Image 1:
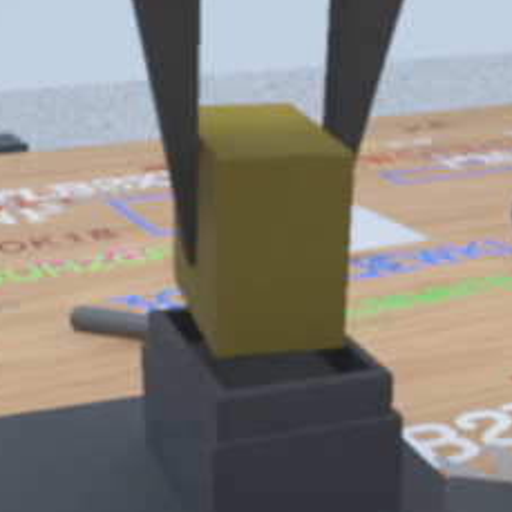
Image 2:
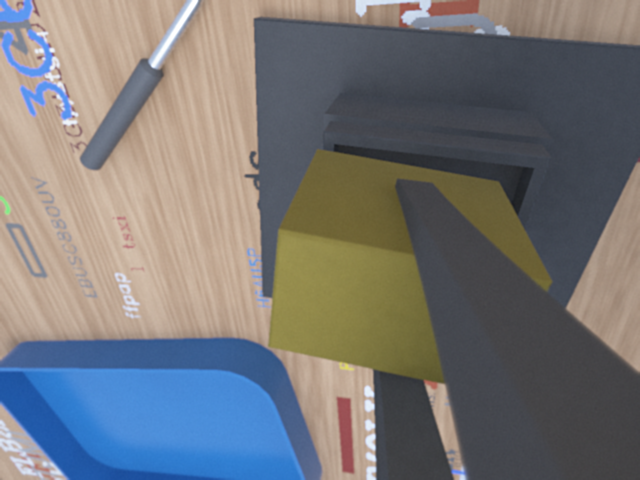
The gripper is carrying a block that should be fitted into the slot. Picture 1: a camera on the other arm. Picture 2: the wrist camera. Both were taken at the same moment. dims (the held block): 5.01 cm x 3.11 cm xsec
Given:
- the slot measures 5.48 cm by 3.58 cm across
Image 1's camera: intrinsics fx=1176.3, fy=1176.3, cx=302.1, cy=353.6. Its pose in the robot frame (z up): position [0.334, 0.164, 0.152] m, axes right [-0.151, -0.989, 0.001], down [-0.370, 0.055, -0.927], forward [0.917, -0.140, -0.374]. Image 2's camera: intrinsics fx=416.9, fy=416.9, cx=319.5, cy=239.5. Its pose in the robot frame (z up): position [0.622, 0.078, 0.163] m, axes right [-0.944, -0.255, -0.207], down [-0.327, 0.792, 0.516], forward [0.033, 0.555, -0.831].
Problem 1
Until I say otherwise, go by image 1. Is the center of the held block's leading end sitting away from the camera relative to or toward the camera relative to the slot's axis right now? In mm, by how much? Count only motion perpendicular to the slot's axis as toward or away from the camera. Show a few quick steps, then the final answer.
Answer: Image 1: leading end at [254, 313], slot at [262, 338]
Image 2: leading end at [394, 213], slot at [419, 212]
Let g be the gap along the axis, d the offset away from image 1's camera, and s the offset to the right in image 1
s ≈ -1.9 mm
In image 1 it looks 6.4 mm out along the axis: 0.93 g + 0.36 d = 6.4
In image 2 it looks -7.2 mm across the axis (right is positive): -0.89 d + 0.46 s = -7.2
Solving: g = 4.1 mm, d = 7.1 mm
=> away, 7.1 mm

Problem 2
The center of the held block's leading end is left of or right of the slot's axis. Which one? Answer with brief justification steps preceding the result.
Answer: Leading end at [254, 313], slot at [262, 338]
Gap along the axis ≈ 4.0 mm
Pushed straight in, it lands at [254, 328]
Its miss has a component of 7.7 px left
Scale that way ≈ 4.04 px/mm
Offset = 7.7 / 4.04 = 1.9 mm
=> left

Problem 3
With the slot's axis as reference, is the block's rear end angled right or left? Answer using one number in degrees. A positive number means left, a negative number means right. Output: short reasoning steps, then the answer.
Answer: Leading end at [254, 313]
30 mm back along its center line: [256, 197]
If it were straight, that would be at [252, 195]
The difference has a component of 4.1 px right
At about 4.18 px/mm, that's 4.1 / 4.18 = 1.0 mm
Its rear end leans asin(1.0 / 30) = 2° that way, so its leading end points left
=> -2

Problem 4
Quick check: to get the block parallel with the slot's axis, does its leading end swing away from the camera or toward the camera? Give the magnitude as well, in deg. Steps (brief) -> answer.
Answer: Leading end at [254, 313]
30 mm back along its center line: [256, 197]
If it were straight, that would be at [252, 195]
The difference has a component of 1.5 px toward the camera
At about 1.04 px/mm, that's 1.5 / 1.04 = 1.4 mm
Its rear end leans asin(1.4 / 30) = 3° that way, so its leading end points away from the camera
=> toward, 3°

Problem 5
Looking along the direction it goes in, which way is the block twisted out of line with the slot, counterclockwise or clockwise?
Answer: It's twisted 4° clockwise out of line.

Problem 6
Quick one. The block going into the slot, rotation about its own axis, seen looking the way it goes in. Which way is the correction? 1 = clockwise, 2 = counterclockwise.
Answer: 2

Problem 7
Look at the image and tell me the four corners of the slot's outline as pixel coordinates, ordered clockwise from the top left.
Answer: [162, 312], [291, 296], [374, 369], [225, 391]

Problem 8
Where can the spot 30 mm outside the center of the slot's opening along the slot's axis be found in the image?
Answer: [260, 220]

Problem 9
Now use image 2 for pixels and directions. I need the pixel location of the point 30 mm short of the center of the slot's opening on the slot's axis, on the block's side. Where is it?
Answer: [418, 269]

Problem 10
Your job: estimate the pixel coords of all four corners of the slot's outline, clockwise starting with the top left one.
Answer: [334, 143], [534, 167], [497, 274], [326, 247]

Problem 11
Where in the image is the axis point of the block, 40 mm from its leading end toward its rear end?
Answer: [393, 298]

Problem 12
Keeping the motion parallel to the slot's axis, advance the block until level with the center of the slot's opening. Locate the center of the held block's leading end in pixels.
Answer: [394, 207]
